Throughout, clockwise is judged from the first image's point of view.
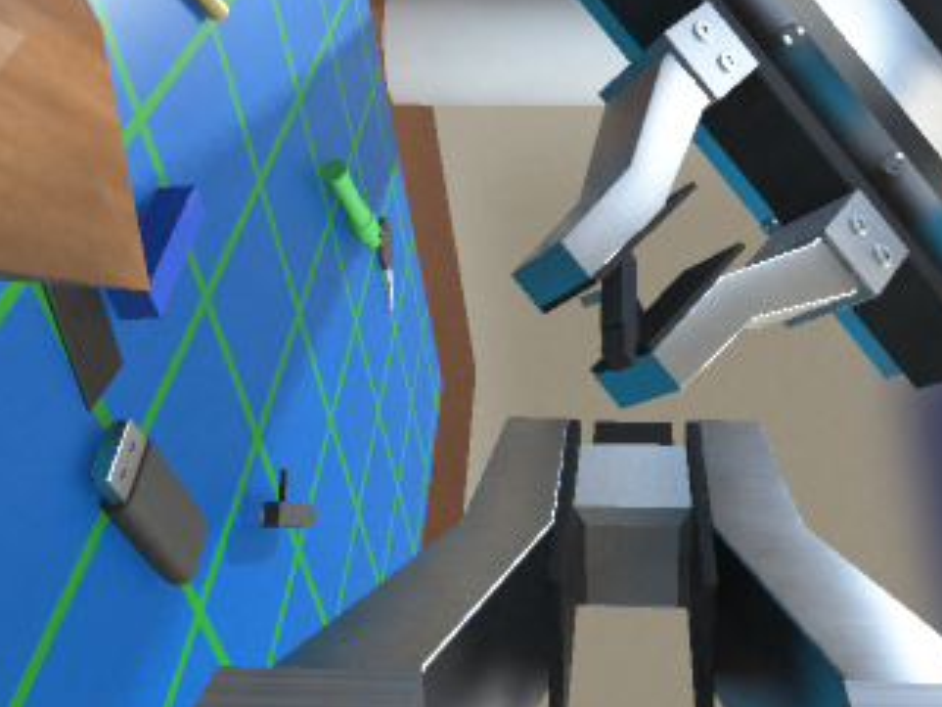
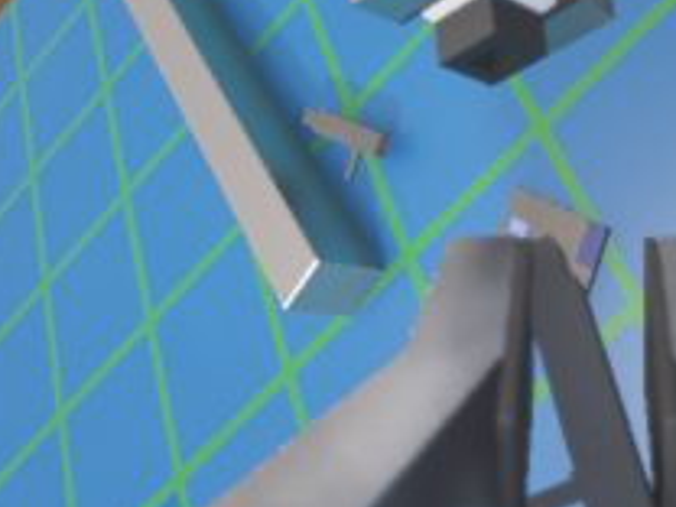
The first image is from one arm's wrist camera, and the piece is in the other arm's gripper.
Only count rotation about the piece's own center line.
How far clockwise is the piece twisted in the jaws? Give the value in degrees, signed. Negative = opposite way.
16
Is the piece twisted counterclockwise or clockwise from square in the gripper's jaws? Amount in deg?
Clockwise, 16 deg
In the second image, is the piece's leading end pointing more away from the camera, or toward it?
Away
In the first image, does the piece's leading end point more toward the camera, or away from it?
Toward
